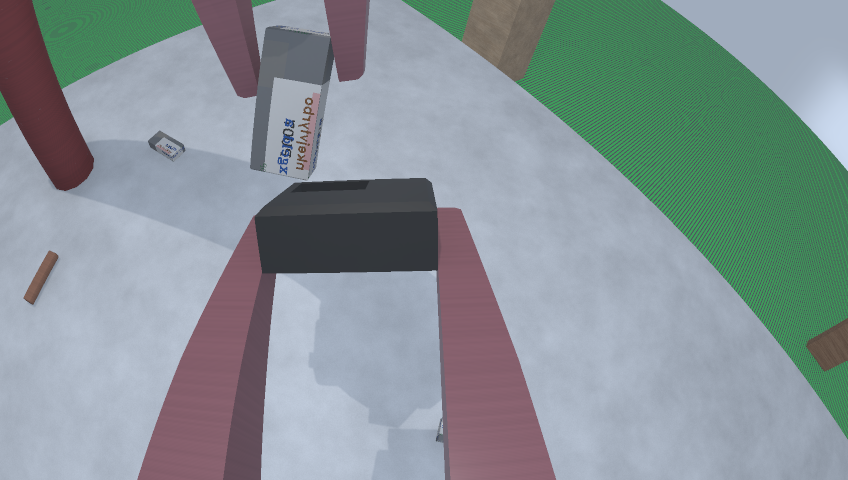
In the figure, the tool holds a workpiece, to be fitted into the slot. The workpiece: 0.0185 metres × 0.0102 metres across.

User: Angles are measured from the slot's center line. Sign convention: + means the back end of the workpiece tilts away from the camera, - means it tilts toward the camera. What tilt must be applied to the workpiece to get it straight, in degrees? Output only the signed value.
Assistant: +15
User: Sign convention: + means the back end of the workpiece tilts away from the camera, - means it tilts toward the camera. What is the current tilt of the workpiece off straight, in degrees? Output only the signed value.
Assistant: -15
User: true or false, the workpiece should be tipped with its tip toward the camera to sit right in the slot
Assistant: true
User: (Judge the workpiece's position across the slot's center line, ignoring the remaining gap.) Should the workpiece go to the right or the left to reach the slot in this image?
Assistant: The right
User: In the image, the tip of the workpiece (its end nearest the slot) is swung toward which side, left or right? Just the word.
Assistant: left
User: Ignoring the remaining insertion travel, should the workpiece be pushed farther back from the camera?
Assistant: No.
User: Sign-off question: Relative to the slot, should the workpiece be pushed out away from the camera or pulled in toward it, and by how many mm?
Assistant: In toward the camera, 18 mm
